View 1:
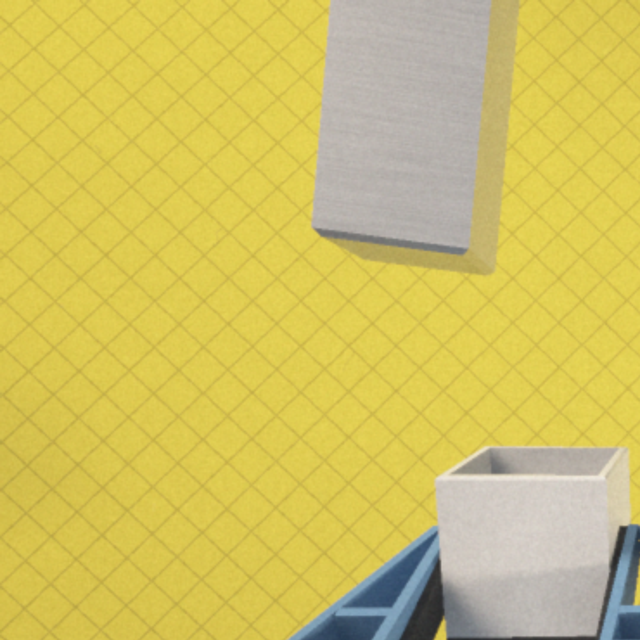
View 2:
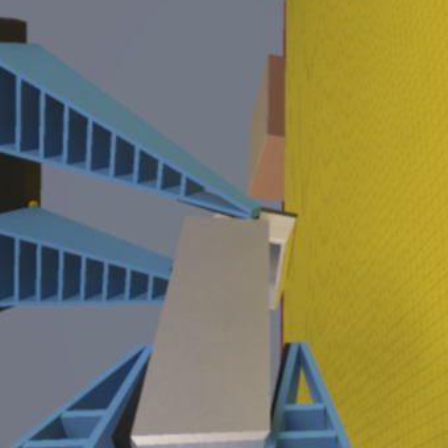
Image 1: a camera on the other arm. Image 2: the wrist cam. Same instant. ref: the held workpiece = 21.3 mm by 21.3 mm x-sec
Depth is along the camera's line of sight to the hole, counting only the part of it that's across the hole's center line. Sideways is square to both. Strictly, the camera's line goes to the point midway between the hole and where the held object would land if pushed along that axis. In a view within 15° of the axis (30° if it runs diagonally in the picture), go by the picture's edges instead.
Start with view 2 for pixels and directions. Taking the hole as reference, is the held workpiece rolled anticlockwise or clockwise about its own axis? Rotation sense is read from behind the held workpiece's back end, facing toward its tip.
Anticlockwise

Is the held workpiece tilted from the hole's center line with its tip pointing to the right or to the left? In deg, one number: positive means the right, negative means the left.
-11

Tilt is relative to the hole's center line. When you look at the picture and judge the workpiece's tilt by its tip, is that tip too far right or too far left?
The tip is too far left.

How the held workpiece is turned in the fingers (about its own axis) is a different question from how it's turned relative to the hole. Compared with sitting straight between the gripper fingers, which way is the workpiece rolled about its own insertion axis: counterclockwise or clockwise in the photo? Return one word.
clockwise

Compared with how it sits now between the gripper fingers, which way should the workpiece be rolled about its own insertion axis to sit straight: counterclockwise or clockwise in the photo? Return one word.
counterclockwise

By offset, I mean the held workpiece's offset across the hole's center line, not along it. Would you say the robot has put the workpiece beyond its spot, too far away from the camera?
No

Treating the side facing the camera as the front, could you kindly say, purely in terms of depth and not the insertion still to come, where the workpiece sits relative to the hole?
In front of it

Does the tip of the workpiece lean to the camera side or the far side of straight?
It leans to the camera side, by 2°.

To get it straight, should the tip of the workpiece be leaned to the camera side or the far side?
Lean it 2° to the far side.
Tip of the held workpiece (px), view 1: (410, 257)
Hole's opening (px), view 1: (540, 460)
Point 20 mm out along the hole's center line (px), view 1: (534, 338)
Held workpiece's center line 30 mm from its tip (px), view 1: (427, 64)
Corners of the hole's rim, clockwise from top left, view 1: (447, 475), (489, 447), (619, 448), (598, 475)
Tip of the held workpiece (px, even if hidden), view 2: (228, 251)
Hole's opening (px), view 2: (242, 269)
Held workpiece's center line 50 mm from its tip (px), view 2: (216, 355)
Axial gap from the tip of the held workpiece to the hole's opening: 32 mm
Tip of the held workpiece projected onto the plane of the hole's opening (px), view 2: (249, 217)
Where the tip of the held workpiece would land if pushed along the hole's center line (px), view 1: (425, 459)

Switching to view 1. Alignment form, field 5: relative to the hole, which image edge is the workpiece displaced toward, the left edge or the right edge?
Left edge

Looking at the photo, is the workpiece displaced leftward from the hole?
Yes
